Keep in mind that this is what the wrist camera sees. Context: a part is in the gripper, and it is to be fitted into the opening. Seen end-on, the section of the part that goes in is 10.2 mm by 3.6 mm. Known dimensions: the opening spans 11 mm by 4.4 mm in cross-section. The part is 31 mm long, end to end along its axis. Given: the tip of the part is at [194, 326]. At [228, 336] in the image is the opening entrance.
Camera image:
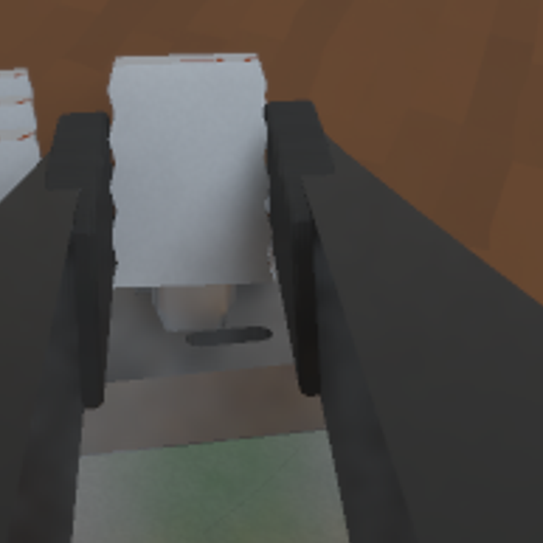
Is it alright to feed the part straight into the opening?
No. Twist the part 8° counterclockwise, as seen from its tail end. Move the part 4.2 mm right and 2.5 mm farther from the camera. Then slide it straight in.
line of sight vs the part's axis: 69°
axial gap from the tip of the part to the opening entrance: 2.2 mm
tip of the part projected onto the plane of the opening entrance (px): [195, 346]
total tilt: 0°
